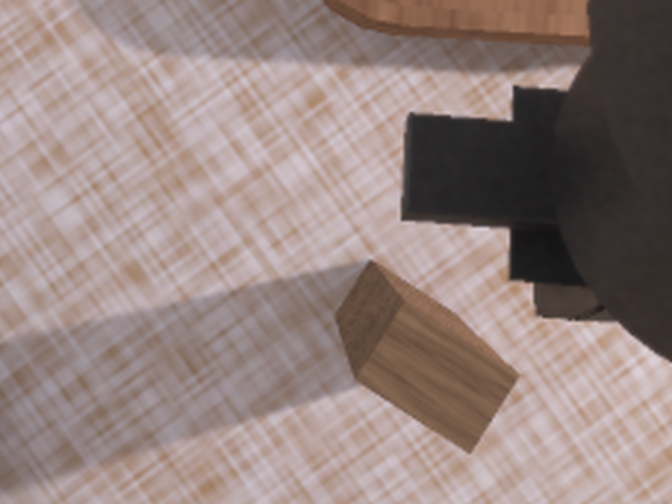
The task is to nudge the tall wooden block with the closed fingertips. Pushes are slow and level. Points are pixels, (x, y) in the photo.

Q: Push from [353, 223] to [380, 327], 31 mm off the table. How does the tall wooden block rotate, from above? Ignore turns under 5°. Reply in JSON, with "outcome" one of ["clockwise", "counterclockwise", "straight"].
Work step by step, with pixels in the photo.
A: In the photo, it goes mostly down.
The center of mass is at [412, 341]. Projected to the push's height, it's at [403, 327].
The push's line passes left of the center of mass.
Pushing down, left of the center of mass, turns it counterclockwise.
Answer: {"outcome": "counterclockwise"}
